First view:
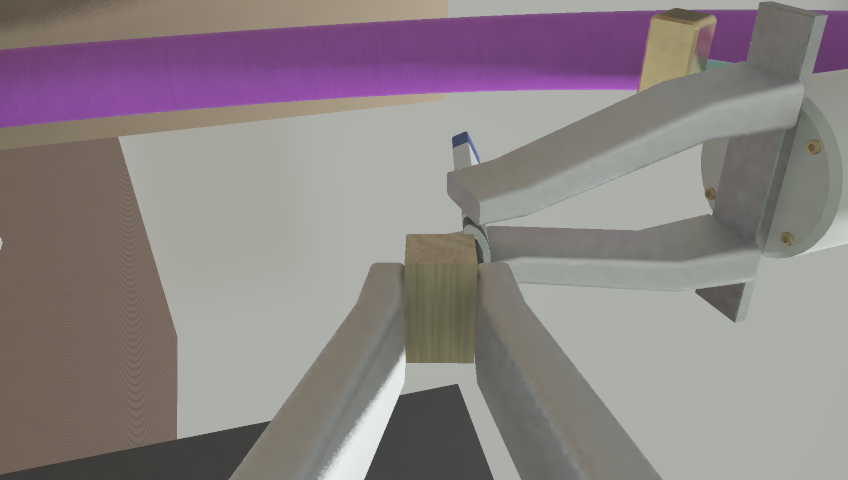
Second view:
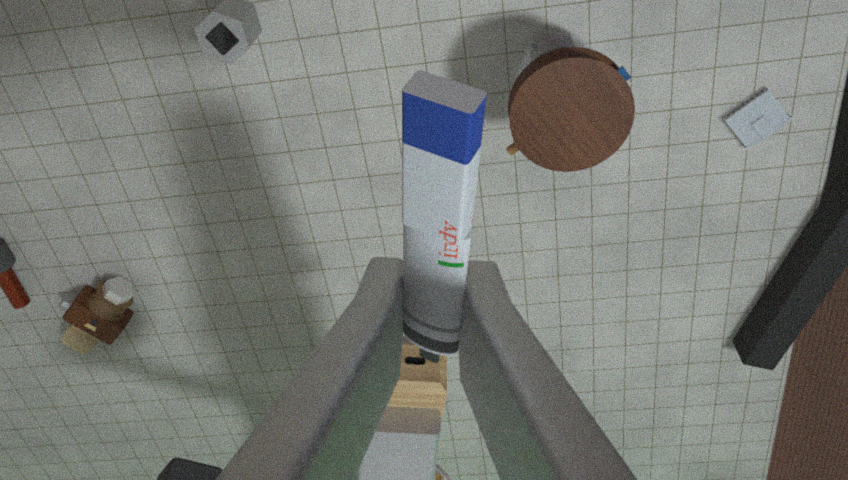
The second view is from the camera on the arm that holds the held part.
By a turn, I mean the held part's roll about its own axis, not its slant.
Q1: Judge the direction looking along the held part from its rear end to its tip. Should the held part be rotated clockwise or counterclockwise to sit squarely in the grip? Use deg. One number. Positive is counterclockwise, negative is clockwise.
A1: 24.9

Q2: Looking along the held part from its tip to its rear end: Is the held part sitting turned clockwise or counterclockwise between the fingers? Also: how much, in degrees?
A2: counterclockwise, 24.9°

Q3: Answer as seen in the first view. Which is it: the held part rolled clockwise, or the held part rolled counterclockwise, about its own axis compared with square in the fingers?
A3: counterclockwise
